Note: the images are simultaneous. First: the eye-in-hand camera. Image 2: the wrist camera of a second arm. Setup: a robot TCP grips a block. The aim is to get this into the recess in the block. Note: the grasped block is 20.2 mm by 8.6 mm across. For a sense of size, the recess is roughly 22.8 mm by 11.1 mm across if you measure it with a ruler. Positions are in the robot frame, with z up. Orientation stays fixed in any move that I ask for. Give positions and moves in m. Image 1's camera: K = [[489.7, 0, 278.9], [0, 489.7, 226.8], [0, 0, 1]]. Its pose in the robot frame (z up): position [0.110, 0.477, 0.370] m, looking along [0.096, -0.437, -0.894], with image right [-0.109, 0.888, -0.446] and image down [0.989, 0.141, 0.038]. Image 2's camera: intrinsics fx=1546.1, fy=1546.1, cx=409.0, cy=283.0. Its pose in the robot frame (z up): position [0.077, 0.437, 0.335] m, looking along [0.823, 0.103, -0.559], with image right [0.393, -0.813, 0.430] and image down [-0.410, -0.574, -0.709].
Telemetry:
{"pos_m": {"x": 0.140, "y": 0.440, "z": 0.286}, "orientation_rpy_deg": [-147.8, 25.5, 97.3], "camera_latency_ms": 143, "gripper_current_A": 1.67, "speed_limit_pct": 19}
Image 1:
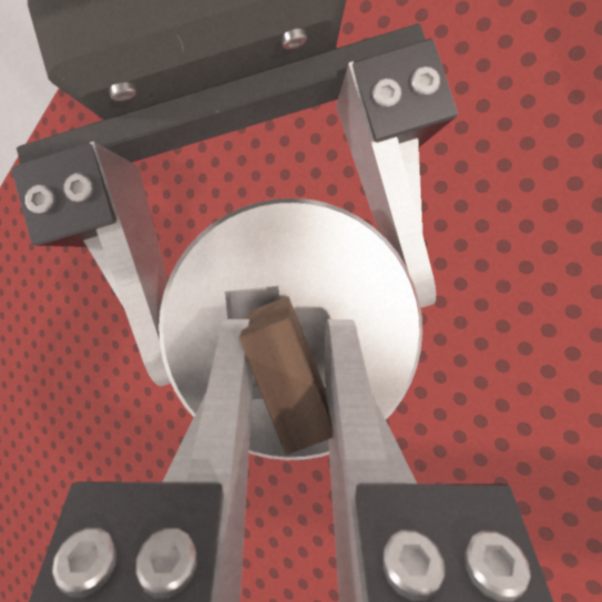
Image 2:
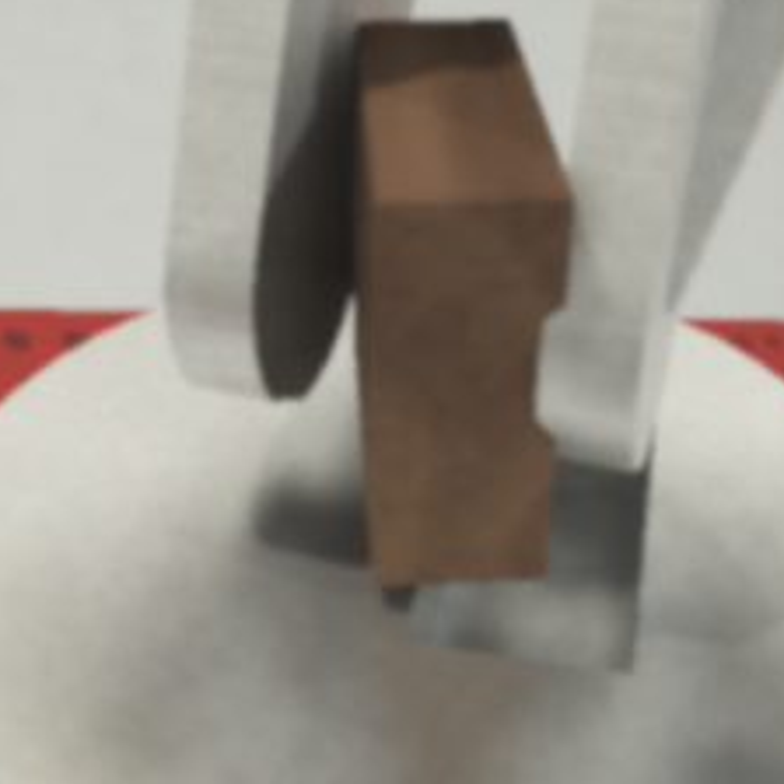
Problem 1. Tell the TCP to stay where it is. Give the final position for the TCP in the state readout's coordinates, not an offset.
{"x": 0.140, "y": 0.440, "z": 0.286}
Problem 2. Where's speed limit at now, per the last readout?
19%
